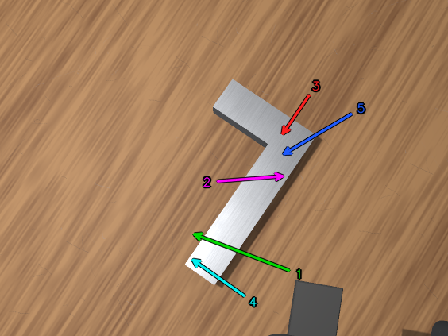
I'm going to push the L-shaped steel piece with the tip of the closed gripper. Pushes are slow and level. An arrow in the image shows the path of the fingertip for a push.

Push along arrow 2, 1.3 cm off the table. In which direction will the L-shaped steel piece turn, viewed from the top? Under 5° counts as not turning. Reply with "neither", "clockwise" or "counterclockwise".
counterclockwise
